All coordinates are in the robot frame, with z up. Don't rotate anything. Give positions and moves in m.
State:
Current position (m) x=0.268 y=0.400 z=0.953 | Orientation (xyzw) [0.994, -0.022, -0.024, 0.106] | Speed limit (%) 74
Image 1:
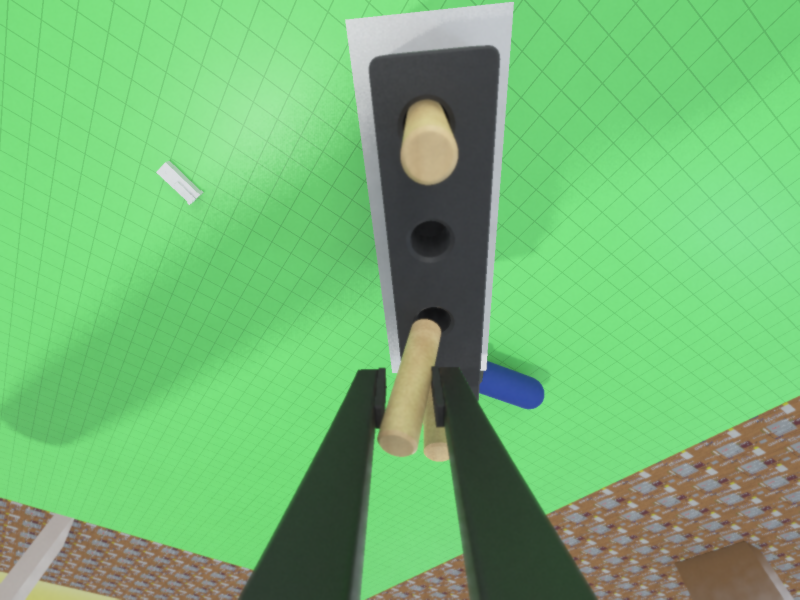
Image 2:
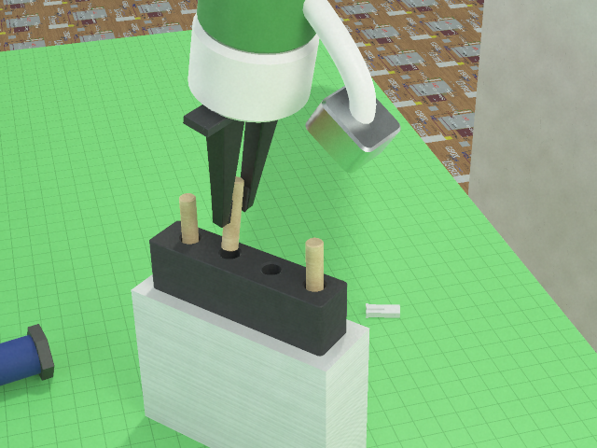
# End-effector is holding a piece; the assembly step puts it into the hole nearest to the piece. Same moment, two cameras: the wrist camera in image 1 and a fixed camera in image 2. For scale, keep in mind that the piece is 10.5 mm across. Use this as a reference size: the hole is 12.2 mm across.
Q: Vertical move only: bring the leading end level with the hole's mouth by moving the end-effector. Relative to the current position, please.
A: x=0.000 y=0.000 z=-0.001

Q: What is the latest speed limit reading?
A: 74%
